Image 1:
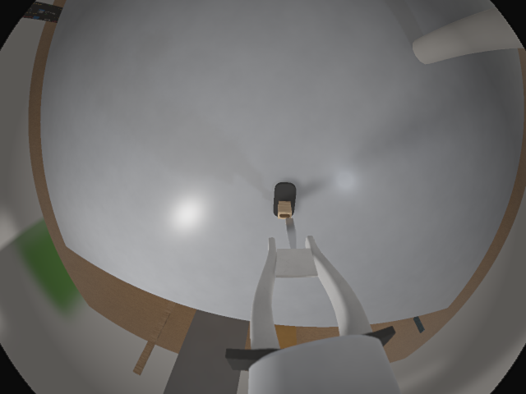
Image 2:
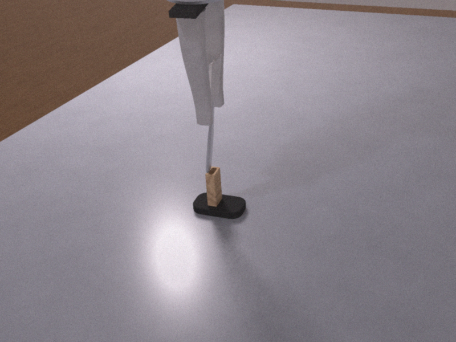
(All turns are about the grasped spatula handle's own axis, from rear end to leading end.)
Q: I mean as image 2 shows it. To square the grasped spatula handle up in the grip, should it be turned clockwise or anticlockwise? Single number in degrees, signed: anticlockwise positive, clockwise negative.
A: 1

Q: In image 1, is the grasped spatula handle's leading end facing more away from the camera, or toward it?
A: Away

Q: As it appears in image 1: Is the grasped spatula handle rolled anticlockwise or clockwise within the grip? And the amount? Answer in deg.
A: Clockwise, 1°
